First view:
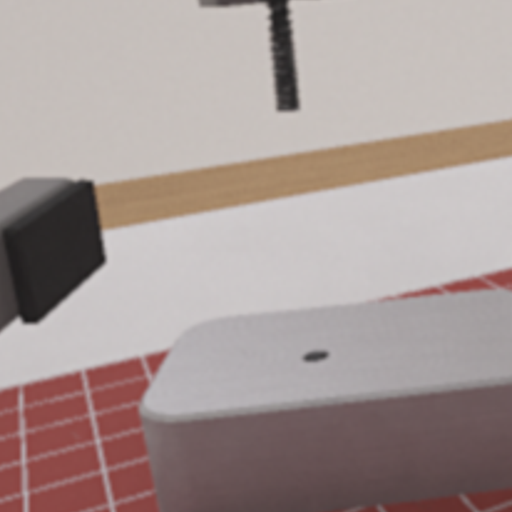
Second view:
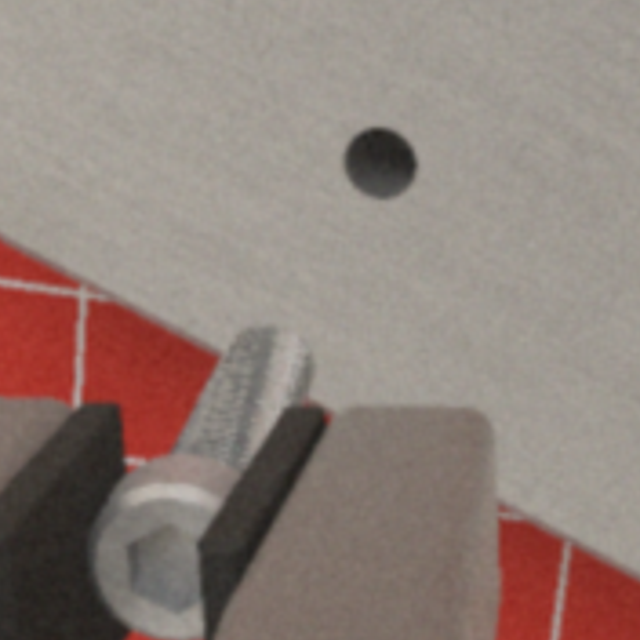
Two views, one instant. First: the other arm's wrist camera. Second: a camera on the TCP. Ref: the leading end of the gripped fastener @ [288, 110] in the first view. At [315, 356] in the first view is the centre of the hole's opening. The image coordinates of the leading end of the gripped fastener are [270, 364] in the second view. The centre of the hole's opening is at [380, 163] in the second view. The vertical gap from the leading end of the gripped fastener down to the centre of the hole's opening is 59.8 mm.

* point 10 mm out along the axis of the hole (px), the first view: [310, 318]
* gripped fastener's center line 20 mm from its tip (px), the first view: [280, 19]
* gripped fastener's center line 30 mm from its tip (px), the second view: [184, 544]
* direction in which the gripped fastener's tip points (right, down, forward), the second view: [-0.05, -0.39, 0.92]
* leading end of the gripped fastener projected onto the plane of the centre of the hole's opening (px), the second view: [397, 156]
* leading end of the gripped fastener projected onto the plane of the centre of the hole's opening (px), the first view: [320, 353]
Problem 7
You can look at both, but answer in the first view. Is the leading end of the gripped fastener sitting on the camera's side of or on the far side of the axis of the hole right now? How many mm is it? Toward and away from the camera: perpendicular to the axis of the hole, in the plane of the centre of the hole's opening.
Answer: far side, 1.2 mm
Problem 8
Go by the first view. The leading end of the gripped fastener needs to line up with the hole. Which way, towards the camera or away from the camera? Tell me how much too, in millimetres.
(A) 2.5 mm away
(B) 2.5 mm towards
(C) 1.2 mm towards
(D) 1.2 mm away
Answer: C
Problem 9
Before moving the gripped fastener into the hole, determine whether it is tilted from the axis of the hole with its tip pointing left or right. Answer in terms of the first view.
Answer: left
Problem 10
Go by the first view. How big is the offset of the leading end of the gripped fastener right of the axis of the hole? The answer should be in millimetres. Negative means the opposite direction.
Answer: 1.2
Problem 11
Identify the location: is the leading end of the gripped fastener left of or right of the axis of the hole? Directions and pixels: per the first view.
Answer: right
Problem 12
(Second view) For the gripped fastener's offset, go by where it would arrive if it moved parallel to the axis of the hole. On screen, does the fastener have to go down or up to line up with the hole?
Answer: Down
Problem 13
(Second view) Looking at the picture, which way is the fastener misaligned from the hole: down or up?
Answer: Up
